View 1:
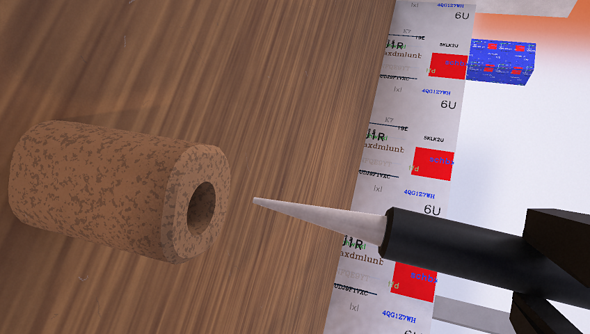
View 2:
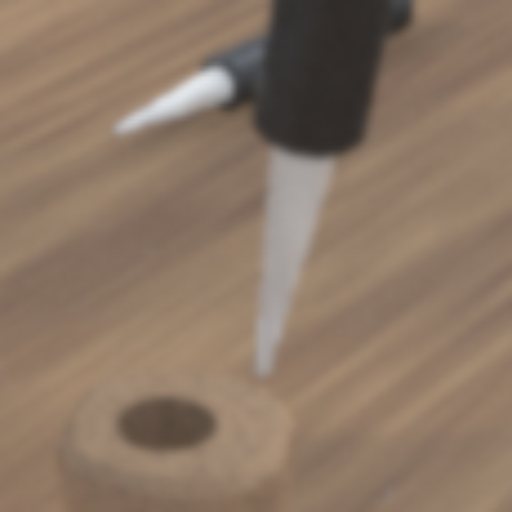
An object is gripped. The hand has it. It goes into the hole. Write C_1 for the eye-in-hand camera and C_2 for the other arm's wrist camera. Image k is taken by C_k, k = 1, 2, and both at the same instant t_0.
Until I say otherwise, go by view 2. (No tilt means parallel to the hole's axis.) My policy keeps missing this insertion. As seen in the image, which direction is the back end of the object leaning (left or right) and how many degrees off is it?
Right, 8 degrees
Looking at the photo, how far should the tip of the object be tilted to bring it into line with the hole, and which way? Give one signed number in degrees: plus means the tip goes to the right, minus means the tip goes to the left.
8°
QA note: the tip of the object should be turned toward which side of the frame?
Right
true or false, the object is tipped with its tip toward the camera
false
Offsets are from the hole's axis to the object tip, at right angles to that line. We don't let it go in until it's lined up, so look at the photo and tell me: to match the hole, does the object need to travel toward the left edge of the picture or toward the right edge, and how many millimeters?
Toward the left edge, 11 mm
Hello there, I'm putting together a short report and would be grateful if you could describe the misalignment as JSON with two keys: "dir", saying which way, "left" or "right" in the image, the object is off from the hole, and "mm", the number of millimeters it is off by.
{"dir": "right", "mm": 11}
